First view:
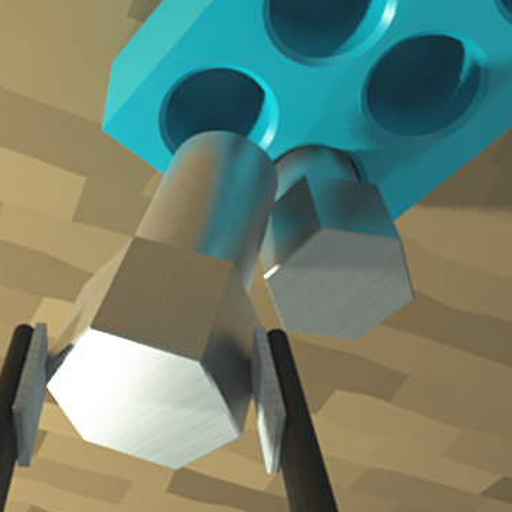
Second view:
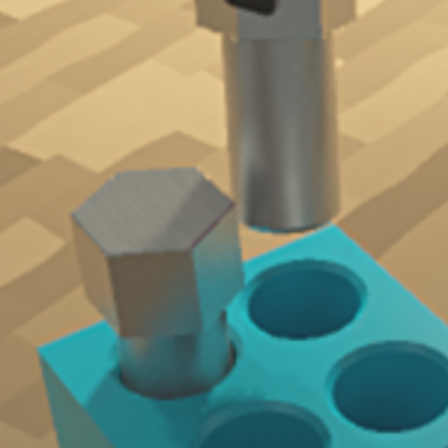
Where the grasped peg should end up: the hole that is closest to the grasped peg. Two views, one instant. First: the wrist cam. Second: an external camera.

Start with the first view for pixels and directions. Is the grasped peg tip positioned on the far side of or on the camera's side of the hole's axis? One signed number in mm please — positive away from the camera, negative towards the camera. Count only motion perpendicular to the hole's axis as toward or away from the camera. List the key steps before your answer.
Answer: The first view: tip at x=225, y=174, hole at x=217, y=120
The second view: tip at x=287, y=217, hole at x=303, y=298
Let g be the gap along the axis, d the offset away from the first view's camera, and s the offset to the right in the first view
s ≈ 0.1 mm
In the first view it looks 14.7 mm out along the axis: 0.45 g + 0.89 d = 14.7
In the second view it looks 22.1 mm out along the axis: 0.78 g + 0.15 d - 0.61 s = 22.1
Solving: g = 28.0 mm, d = 2.4 mm
So: 2.4
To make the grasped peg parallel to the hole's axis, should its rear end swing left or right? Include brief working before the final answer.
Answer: Tip at x=225, y=174
50 mm back along its center line: x=177, y=297
If it were straight, that would be at x=240, y=292
The difference has a component of 63.2 px left
At about 4.57 px/mm, that's 63.2 / 4.57 = 13.8 mm
Its rear end leans asin(13.8 / 50) = 16° that way, so its tip points right
So: right
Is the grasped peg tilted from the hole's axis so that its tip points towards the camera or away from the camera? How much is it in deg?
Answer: 1 degree towards
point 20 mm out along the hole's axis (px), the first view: x=222, y=152
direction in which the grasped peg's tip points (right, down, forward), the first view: [0.31, -0.61, 0.73]
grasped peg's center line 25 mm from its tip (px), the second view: x=282, y=128
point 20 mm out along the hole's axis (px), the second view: x=298, y=241
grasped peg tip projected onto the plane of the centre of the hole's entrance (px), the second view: x=295, y=298
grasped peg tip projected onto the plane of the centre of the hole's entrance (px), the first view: x=219, y=127
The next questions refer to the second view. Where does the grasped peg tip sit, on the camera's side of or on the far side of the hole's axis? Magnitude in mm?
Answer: 0.5 mm to the far side
